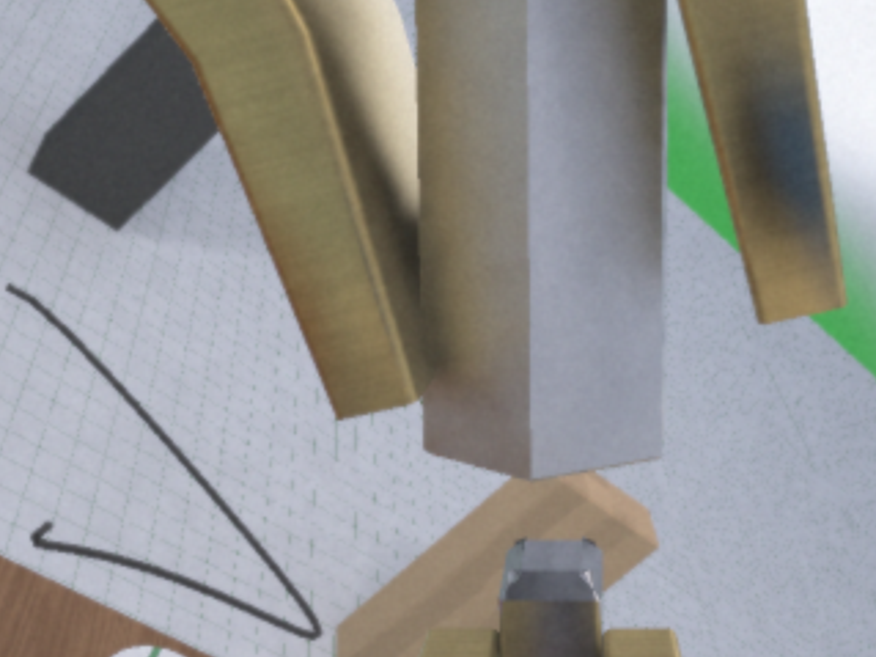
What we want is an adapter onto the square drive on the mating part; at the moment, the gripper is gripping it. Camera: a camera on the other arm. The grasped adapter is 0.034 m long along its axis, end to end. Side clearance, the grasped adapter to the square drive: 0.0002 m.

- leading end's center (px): [550, 434]
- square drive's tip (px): [552, 555]
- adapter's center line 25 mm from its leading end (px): [547, 16]
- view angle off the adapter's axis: 70.4°
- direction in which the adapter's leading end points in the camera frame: [0.00, 0.99, 0.11]
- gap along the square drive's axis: 9.2 mm
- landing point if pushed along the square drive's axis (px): [551, 574]
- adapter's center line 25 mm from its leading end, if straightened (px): [546, 17]
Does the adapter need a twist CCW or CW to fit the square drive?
It needs a 4.3° twist CCW.
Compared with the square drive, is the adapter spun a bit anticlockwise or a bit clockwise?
clockwise
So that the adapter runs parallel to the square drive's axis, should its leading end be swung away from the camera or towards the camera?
away
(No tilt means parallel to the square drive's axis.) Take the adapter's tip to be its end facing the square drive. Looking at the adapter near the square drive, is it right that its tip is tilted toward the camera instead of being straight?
Yes
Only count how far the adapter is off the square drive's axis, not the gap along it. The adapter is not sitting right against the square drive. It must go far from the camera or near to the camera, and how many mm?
Far from the camera, by 2.3 mm.
